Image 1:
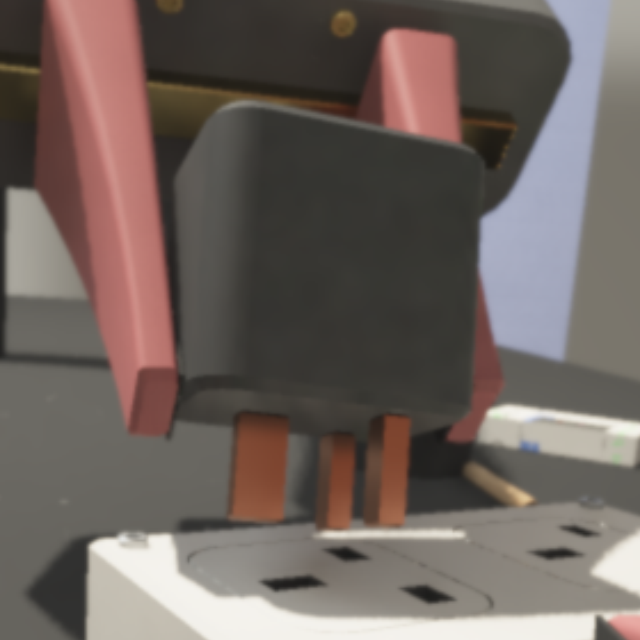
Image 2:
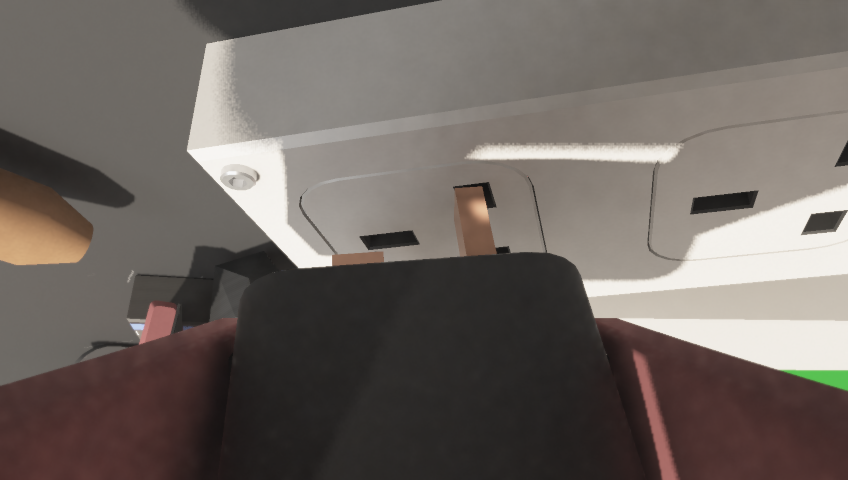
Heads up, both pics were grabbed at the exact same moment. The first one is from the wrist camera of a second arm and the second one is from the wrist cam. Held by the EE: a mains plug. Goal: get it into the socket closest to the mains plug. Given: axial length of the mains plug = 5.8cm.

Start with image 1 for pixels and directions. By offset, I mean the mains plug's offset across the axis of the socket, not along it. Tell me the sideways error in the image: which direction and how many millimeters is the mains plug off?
Left, 6.1 mm
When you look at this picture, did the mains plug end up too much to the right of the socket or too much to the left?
left
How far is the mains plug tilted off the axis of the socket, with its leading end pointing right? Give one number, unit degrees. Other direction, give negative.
1
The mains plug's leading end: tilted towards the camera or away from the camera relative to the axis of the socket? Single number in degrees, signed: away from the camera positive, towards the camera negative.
-18
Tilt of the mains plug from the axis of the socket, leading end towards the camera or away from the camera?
towards
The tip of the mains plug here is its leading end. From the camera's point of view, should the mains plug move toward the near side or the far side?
Toward the near side.
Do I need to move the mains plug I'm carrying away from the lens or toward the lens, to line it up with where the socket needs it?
I need to move it toward the lens.
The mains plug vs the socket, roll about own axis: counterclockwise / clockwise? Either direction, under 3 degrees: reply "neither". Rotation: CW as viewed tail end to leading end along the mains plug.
clockwise
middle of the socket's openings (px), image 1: (334,578)
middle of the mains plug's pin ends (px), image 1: (299,524)
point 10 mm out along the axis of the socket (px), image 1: (340,515)
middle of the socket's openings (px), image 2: (431,235)
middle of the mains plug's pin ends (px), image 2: (405,256)
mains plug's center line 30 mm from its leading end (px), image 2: (421,424)
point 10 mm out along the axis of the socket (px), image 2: (432,289)
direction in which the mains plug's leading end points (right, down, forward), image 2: [-0.09, -0.71, 0.70]
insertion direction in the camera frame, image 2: [0.00, -0.89, 0.46]
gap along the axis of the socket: 6.9 mm
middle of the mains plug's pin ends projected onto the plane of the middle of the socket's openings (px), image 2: (406,218)
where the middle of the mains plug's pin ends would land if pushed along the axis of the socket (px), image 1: (296,566)
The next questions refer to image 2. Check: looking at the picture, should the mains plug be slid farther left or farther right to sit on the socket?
Farther right
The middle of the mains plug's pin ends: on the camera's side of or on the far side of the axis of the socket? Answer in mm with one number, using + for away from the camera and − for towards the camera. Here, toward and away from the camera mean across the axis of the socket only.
-6.2
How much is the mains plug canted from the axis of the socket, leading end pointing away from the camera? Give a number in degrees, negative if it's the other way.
17
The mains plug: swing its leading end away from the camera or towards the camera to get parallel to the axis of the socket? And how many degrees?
towards, 17 degrees
